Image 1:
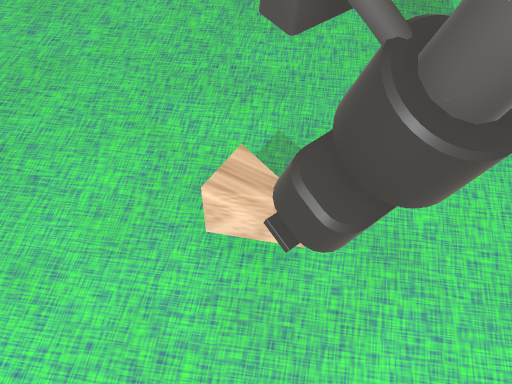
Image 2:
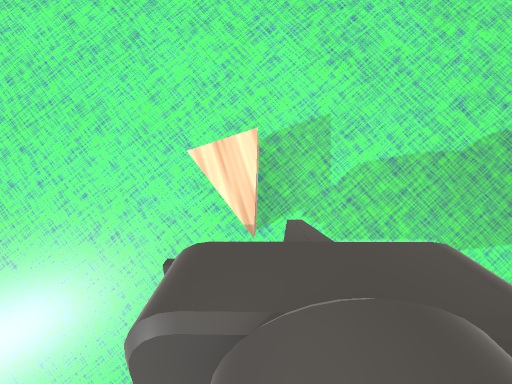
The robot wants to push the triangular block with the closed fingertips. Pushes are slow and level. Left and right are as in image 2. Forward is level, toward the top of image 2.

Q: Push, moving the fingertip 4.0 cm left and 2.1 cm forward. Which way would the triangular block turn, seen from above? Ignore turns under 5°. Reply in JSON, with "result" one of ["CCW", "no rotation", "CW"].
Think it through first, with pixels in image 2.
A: The push goes from (293, 227) to (236, 196).
In image 2, it goes mostly left.
The center of mass is at (237, 177).
The push's line passes below the center of mass.
Pushing left, below the center of mass, turns it clockwise.
Answer: {"result": "CW"}
